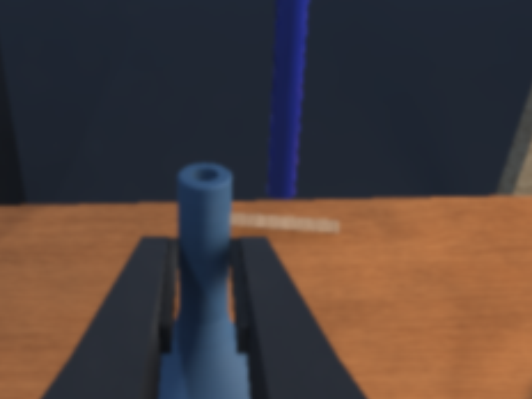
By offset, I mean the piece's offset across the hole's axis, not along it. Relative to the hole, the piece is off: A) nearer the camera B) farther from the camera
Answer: A

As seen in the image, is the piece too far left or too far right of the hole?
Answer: Too far right
